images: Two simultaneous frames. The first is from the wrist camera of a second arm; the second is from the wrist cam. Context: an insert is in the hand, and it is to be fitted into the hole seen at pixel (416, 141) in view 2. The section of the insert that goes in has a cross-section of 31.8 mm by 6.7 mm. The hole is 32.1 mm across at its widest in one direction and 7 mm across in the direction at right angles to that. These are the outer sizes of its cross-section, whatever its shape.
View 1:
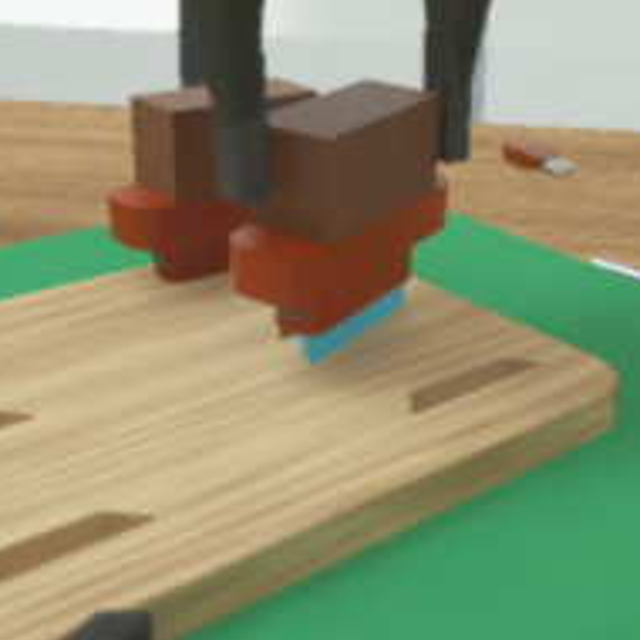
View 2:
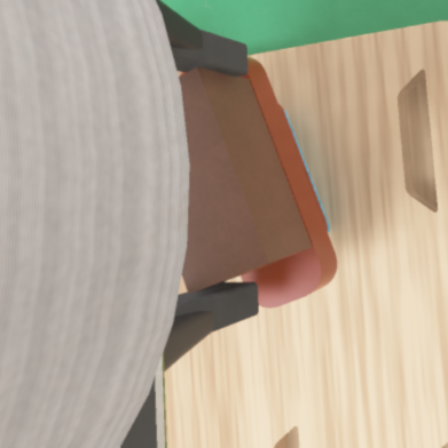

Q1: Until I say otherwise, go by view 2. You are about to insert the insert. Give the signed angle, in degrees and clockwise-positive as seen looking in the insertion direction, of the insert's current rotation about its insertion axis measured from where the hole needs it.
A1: -17°
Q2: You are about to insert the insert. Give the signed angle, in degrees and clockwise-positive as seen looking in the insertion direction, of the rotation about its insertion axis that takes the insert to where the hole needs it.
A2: +17°
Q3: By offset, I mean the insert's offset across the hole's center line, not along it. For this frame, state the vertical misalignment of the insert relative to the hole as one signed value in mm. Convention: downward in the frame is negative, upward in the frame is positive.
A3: -8.8 mm
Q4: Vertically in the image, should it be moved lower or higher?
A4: Higher
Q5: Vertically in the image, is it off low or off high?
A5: Low
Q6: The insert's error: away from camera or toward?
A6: Away from the camera.
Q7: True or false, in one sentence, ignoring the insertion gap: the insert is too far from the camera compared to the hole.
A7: True, it is too far from the camera.
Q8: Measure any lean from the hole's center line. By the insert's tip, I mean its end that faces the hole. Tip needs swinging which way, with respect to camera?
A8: Toward the camera.
